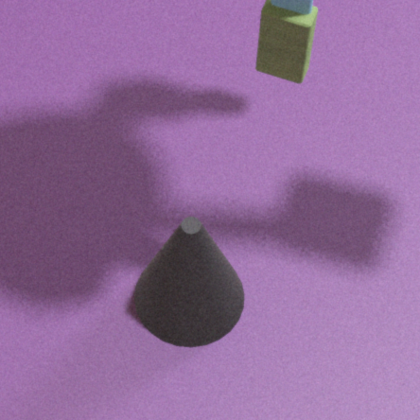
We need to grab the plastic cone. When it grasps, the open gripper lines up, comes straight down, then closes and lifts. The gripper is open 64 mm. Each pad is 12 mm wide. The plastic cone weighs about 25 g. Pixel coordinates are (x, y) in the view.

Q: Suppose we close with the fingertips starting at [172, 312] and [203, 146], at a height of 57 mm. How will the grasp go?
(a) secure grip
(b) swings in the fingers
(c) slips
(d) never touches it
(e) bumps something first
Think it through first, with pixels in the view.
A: Way in: clear.
Between the pads: nothing. They close 4 mm short of it.
Answer: d
